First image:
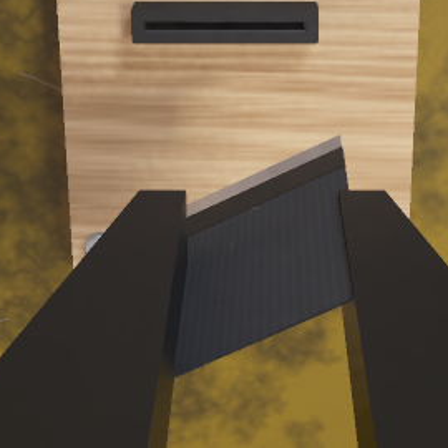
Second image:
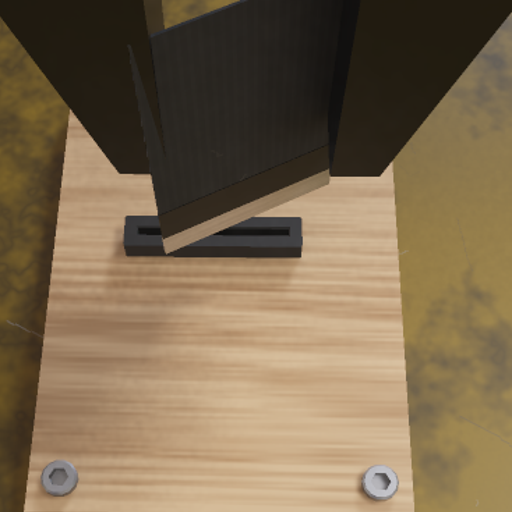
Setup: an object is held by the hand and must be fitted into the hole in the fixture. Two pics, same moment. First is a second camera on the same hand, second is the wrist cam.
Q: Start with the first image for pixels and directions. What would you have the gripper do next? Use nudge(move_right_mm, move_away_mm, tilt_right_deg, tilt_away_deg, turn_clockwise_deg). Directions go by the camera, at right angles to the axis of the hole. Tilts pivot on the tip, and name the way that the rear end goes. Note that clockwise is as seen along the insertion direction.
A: nudge(-7.3, -13.3, 0, 1, 27)
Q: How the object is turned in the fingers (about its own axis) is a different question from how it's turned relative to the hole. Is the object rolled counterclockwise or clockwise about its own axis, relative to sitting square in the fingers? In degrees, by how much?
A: 27° counterclockwise
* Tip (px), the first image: [261, 172]
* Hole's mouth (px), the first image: [224, 26]
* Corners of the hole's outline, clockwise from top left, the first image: [145, 22], [304, 23], [304, 30], [145, 30]
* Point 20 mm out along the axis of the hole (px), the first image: [219, 71]
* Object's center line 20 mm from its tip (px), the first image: [259, 242]
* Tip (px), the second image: [248, 216]
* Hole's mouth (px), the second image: [213, 231]
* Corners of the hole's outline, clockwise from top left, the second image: [137, 227], [288, 228], [288, 235], [137, 233]
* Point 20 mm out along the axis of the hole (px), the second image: [208, 166]
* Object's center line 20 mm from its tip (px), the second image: [247, 129]
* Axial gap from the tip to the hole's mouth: 26.9 mm
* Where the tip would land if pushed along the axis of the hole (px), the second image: [247, 298]
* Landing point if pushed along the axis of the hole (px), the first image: [262, 99]
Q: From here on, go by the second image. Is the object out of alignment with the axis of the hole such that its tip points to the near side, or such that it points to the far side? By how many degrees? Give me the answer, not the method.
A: 1° to the near side
